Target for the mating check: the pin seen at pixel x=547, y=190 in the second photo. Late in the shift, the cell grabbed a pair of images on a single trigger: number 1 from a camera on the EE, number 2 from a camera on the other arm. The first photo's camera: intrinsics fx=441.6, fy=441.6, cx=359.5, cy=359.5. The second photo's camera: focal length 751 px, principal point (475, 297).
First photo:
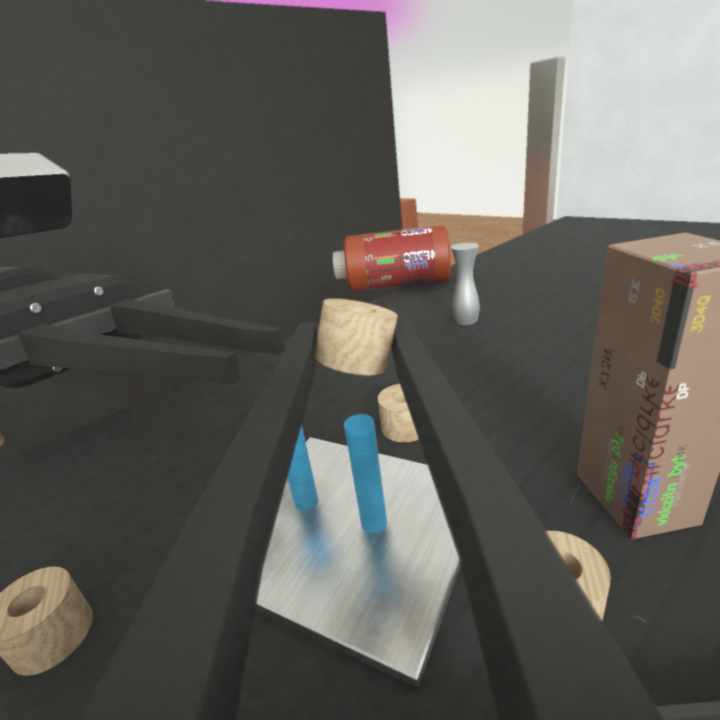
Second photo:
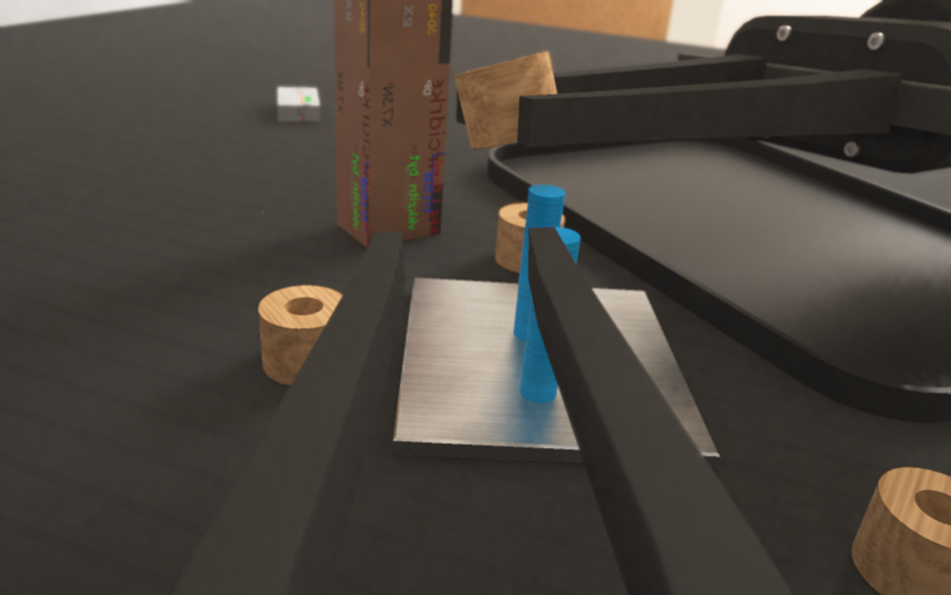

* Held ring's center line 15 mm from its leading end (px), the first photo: (358, 319)
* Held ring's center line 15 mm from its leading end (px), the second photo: (504, 78)
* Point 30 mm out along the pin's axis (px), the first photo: (346, 340)
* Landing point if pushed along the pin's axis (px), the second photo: (511, 196)
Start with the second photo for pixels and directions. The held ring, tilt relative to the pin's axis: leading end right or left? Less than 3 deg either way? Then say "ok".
Right
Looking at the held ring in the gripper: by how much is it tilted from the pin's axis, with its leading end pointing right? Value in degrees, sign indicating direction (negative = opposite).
19
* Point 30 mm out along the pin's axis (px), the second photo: (560, 80)
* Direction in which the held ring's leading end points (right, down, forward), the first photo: [-0.19, 0.94, 0.28]
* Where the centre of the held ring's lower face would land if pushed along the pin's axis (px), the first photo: (356, 403)
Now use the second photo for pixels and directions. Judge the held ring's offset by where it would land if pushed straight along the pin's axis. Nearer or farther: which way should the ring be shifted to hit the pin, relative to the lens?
Farther
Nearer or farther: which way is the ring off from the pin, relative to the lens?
Nearer
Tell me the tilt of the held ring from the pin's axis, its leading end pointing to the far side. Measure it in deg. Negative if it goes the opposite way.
-9
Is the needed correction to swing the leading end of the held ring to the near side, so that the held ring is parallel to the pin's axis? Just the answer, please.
No
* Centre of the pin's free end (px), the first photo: (358, 423)
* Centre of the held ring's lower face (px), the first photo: (350, 362)
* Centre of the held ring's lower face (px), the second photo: (517, 136)
